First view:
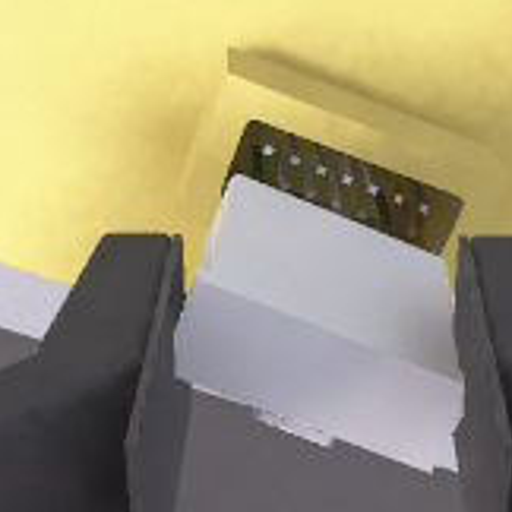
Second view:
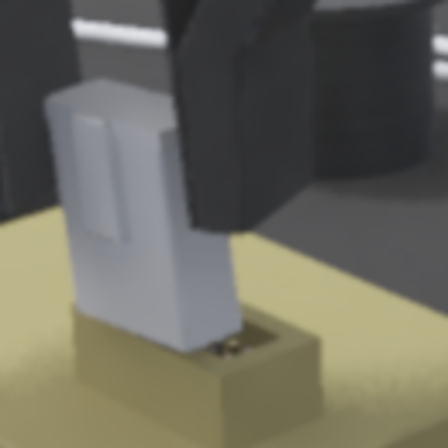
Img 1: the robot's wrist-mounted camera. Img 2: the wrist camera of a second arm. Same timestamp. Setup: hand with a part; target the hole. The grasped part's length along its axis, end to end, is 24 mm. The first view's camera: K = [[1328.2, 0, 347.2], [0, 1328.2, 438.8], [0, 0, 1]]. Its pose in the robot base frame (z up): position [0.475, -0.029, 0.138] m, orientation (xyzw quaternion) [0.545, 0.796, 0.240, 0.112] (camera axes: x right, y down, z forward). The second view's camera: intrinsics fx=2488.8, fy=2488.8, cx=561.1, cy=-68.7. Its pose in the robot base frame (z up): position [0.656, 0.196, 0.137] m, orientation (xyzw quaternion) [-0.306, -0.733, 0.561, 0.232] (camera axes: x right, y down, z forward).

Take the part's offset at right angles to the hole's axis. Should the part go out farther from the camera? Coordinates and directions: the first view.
No
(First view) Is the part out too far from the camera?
Yes
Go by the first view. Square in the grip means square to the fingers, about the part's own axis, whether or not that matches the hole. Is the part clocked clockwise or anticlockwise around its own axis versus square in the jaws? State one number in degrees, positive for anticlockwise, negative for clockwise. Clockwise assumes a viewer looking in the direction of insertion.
-22.7
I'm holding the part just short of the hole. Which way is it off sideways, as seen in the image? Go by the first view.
Left.
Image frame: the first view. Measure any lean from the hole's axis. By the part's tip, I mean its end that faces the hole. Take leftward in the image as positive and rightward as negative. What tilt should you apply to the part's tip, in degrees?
5.4°
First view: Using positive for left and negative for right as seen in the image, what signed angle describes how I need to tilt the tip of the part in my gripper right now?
5.4°
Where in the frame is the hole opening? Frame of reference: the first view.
(343, 198)
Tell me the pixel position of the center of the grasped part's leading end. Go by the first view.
(326, 252)
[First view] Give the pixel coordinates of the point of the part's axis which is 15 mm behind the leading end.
(321, 326)
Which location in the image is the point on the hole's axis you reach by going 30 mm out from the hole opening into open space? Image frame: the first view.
(378, 350)
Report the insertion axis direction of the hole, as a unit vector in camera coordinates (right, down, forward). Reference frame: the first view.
[-0.08, -0.50, 0.86]
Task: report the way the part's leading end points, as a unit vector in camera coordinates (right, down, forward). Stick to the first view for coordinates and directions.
[0.01, -0.51, 0.86]
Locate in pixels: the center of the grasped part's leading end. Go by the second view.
(158, 321)
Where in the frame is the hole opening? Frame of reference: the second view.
(194, 319)
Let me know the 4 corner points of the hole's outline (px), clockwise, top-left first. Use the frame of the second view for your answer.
(107, 302), (165, 282), (283, 337), (225, 359)
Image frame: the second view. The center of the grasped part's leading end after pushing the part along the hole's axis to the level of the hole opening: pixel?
(159, 333)
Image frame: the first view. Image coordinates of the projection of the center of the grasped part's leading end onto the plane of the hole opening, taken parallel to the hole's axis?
(325, 246)
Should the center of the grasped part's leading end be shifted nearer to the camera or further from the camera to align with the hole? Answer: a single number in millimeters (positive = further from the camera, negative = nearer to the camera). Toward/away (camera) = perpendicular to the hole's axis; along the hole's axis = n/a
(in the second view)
3
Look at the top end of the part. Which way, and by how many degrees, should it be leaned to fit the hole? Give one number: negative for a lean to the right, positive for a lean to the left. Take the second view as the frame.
-4.7°
